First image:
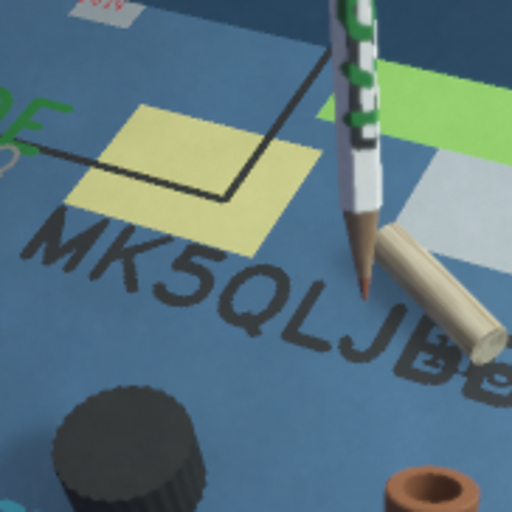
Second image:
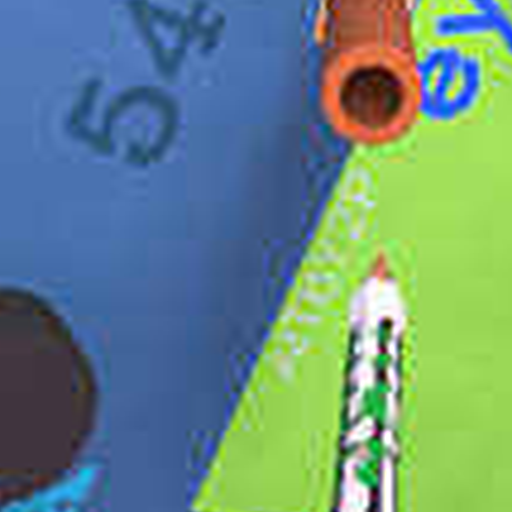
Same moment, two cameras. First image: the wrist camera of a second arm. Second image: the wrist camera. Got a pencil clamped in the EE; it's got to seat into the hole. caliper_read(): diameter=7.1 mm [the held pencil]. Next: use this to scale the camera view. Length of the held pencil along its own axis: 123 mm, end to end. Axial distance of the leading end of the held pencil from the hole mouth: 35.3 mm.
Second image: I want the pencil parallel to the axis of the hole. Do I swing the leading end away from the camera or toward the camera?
Away
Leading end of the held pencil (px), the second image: (381, 253)
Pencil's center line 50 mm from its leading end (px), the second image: (368, 441)
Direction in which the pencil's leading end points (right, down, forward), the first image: [0.05, 0.91, 0.40]
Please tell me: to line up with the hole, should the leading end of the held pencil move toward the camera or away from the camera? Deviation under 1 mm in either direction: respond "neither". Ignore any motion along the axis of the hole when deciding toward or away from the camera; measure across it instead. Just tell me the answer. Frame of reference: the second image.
Toward
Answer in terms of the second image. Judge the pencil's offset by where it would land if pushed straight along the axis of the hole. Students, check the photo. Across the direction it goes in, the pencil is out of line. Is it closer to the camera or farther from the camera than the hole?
Farther
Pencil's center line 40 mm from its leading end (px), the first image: (354, 47)
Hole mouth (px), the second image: (372, 95)
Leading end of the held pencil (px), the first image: (364, 300)
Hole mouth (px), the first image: (432, 487)
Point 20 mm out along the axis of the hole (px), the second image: (374, 131)
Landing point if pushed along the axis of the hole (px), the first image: (358, 488)
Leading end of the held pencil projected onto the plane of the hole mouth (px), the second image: (376, 175)
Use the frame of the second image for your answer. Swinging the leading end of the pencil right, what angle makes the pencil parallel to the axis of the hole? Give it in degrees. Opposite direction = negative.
-3
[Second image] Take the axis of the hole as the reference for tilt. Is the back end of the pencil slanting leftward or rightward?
It slants leftward.
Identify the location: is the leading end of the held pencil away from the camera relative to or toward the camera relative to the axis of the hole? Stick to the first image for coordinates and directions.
Toward
